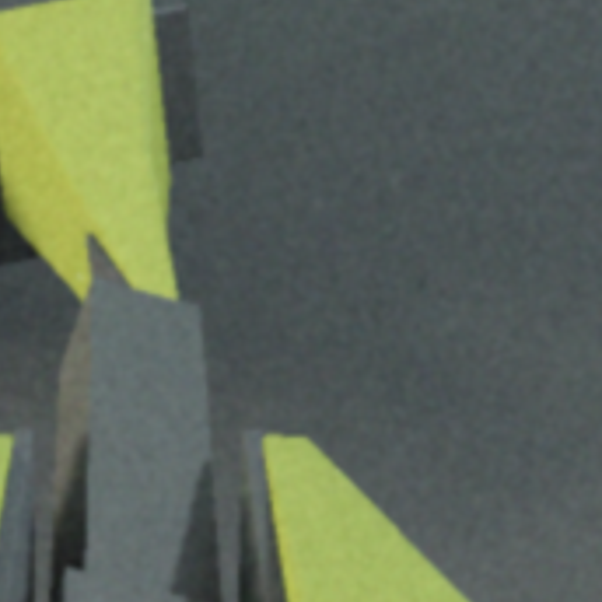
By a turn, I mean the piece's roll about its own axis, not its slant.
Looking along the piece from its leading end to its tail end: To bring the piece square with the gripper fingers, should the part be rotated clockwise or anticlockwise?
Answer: Clockwise
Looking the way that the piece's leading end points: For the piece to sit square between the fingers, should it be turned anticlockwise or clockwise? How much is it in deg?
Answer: 17° anticlockwise
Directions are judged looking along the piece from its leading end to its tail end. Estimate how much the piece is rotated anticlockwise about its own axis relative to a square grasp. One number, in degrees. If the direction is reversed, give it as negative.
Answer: 17
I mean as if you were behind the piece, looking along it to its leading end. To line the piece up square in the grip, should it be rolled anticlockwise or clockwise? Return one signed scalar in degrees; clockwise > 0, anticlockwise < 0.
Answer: -17
